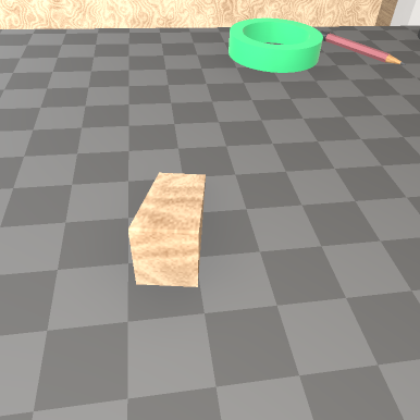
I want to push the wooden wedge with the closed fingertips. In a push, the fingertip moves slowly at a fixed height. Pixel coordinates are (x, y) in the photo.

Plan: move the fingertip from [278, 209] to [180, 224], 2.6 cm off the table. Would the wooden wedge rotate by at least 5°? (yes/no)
yes
